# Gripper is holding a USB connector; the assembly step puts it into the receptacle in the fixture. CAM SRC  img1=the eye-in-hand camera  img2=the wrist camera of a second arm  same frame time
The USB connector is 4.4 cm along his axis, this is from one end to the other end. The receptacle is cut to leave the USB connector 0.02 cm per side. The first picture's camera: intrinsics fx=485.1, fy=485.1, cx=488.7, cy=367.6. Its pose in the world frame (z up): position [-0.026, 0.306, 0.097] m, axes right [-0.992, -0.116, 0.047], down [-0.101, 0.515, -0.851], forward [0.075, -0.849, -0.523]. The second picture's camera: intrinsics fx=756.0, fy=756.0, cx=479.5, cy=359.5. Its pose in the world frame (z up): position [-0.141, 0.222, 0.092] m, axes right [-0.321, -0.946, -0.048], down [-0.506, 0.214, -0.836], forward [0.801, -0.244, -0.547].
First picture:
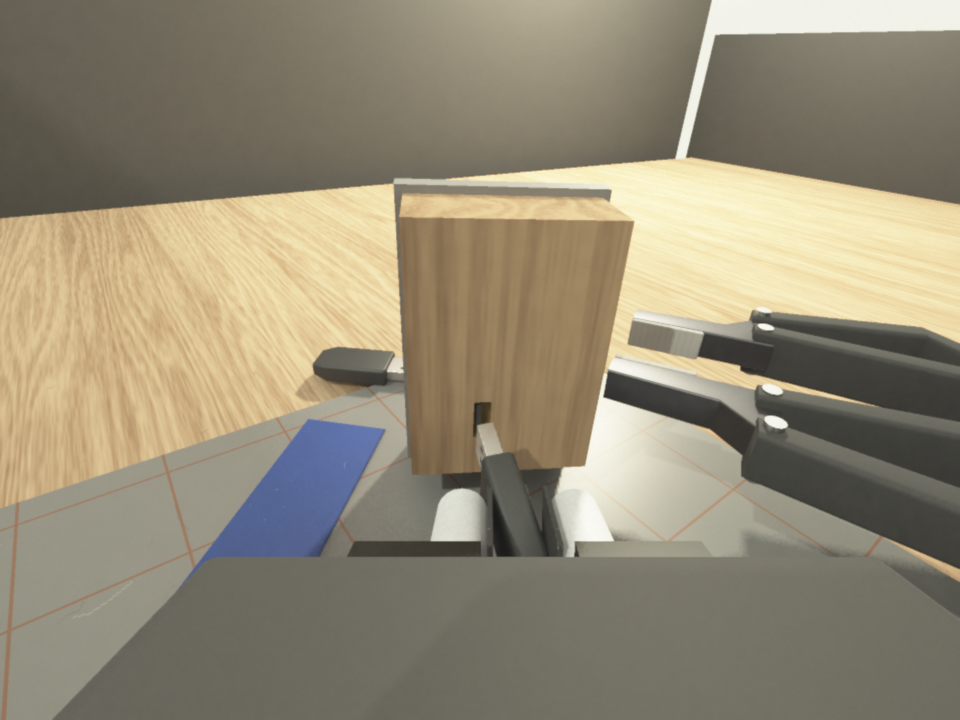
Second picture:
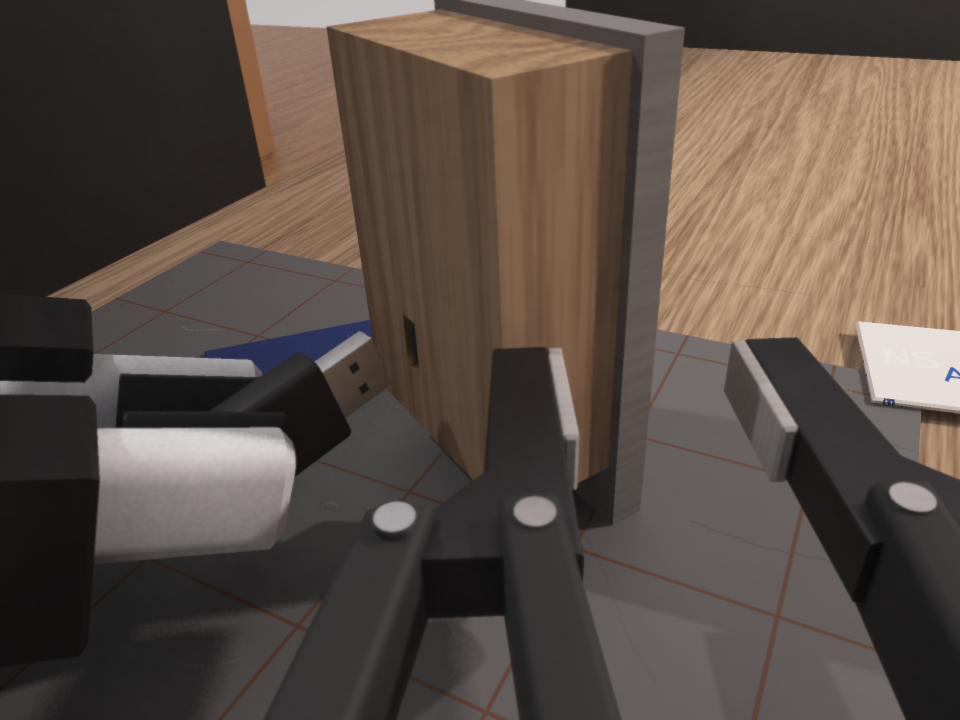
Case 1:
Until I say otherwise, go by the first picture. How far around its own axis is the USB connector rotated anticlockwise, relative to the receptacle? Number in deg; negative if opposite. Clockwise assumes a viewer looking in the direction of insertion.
3
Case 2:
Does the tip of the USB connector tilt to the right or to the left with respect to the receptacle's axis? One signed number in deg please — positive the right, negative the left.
-6
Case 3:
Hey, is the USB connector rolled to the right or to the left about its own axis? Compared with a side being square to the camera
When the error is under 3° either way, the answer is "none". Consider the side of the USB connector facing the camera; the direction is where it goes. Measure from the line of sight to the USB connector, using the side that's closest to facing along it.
Right
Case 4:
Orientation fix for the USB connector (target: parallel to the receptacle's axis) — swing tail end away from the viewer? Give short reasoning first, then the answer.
If it were straight, the USB connector would be seen about 40° from end-on
It's seen about 54° from end-on
Its tail end leans 54 - 40 = 14° away from the viewer, so its tip points toward the viewer
=> No
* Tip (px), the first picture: [484, 437]
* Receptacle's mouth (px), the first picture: [482, 420]
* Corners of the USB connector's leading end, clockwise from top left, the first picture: [476, 424], [493, 421], [491, 449], [475, 451]
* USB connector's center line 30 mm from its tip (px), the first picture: [516, 540]
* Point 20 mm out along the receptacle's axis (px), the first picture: [490, 469]
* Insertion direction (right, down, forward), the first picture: [-0.12, -0.52, 0.84]
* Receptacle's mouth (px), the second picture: [411, 345]
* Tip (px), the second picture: [376, 357]
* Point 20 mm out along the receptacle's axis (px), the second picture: [317, 379]
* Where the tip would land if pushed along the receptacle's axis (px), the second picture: [410, 345]
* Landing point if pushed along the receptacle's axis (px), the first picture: [481, 419]
